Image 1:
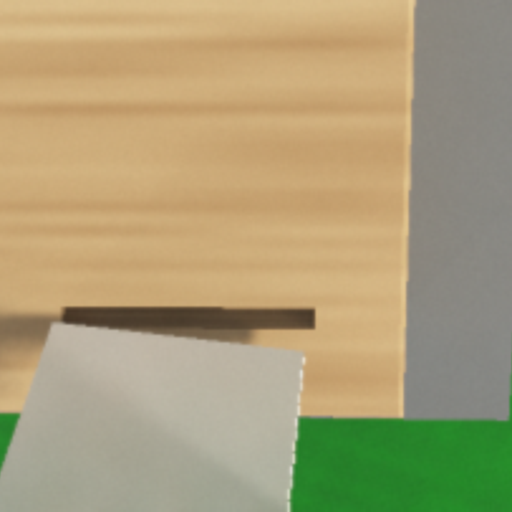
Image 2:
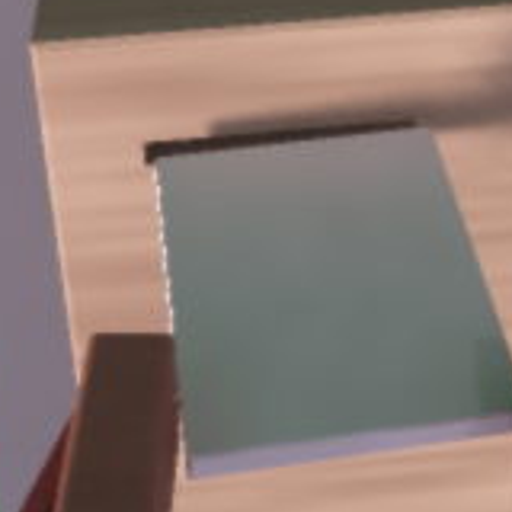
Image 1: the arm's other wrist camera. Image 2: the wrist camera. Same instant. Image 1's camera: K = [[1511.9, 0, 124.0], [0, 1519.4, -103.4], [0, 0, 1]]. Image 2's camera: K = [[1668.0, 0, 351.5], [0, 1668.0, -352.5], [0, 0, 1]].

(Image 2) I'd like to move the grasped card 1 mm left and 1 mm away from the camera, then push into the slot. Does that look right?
Not yet. Swing the grasped card's rear end 6.0° left, pivoting on its leading end. Turn it 2.6° counterclockwise, as seen from its rear end. Then make that move, and slide it straight in.
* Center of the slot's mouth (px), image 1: (187, 317)
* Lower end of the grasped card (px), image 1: (176, 344)
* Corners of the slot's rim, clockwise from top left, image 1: (61, 306), (315, 308), (315, 329), (62, 327)
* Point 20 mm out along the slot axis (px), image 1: (179, 468)
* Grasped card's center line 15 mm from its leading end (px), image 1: (151, 456)
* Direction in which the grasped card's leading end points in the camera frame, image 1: [0.18, -0.37, 0.91]
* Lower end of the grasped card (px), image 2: (294, 150)
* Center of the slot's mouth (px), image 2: (282, 142)
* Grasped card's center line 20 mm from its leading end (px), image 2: (332, 319)
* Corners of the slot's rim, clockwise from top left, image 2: (142, 142), (420, 119), (421, 142), (145, 165)
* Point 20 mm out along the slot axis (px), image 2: (291, 309)
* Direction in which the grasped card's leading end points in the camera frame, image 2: [-0.18, -0.36, 0.92]
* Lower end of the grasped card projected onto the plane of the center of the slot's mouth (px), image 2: (293, 131)
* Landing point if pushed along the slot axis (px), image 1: (177, 327)

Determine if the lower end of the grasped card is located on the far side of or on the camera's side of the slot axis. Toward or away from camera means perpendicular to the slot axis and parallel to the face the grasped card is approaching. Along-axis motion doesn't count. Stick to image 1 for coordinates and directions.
Far side

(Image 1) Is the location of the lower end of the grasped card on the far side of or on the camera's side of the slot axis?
Far side
